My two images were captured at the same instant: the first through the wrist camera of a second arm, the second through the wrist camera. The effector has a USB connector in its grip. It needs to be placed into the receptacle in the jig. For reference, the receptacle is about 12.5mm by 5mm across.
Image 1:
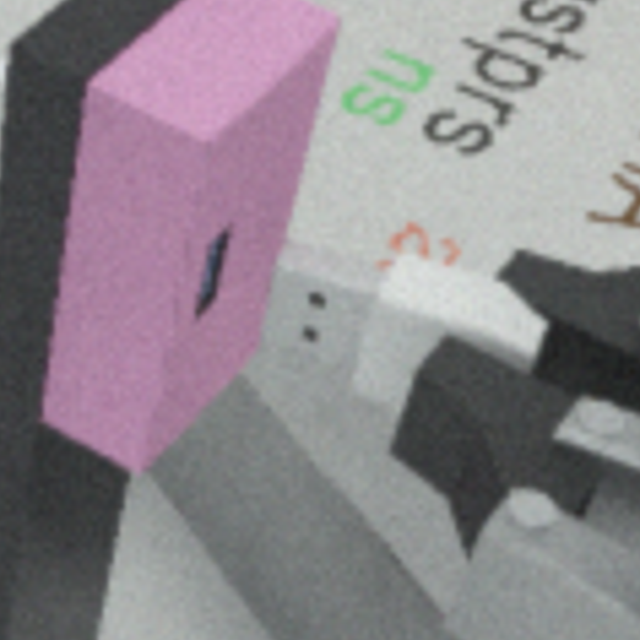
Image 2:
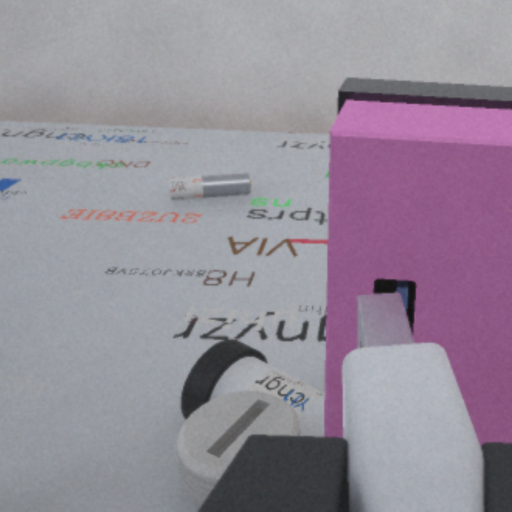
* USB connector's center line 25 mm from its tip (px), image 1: (485, 358)
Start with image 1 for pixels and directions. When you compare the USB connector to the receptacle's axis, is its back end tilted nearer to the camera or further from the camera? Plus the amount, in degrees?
Further, 6 degrees
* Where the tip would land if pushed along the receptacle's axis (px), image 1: (211, 258)
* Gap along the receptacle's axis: 8 mm
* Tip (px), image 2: (379, 343)
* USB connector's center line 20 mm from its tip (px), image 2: (407, 496)
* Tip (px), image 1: (273, 289)
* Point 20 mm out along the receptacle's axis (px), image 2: (381, 454)
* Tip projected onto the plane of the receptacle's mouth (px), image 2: (383, 301)
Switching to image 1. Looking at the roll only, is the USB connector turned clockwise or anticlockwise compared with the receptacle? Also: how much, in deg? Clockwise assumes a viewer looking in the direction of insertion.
Anticlockwise, 2 degrees
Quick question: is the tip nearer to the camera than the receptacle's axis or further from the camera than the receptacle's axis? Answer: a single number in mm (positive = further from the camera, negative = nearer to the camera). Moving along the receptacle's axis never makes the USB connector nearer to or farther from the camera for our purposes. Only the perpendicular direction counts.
-3
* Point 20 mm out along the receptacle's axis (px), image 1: (360, 349)
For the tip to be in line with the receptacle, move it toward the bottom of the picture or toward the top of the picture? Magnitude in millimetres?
Down, 2 mm
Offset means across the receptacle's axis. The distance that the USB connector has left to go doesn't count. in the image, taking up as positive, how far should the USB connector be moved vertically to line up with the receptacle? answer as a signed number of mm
-2 mm
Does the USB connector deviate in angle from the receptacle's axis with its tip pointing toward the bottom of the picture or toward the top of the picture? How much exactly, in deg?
Down, 9 degrees
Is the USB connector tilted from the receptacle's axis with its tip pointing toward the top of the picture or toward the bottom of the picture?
Down
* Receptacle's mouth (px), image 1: (212, 273)
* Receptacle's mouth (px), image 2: (392, 326)
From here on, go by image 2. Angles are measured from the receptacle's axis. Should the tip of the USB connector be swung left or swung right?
It should be swung right.
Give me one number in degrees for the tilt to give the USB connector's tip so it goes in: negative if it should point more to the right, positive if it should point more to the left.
-10°
